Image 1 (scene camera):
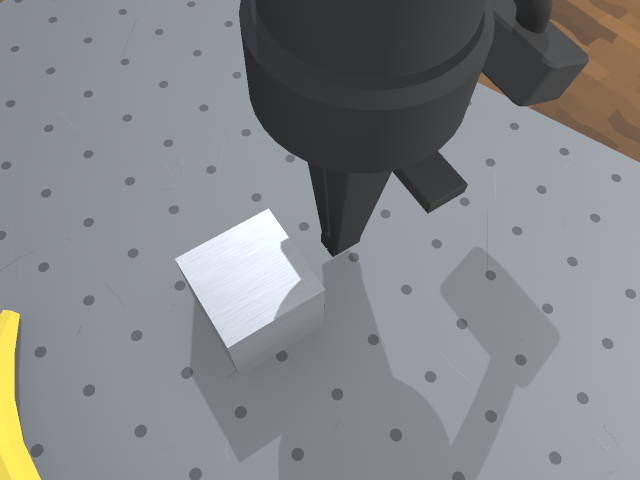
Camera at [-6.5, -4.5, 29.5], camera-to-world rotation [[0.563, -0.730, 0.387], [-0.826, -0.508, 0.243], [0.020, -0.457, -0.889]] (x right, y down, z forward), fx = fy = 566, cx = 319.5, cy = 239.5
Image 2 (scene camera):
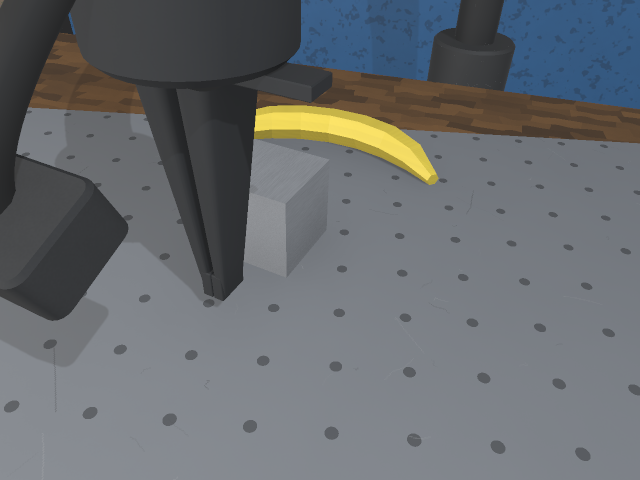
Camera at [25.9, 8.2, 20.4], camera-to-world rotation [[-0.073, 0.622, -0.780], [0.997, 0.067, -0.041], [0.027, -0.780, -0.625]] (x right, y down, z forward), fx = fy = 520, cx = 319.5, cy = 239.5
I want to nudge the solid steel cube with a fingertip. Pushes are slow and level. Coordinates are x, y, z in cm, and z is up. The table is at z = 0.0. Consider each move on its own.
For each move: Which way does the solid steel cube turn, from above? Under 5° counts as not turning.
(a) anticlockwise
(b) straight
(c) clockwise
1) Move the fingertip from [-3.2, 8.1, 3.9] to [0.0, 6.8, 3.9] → c
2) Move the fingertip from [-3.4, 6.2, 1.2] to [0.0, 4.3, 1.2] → b
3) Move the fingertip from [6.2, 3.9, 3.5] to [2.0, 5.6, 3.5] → a
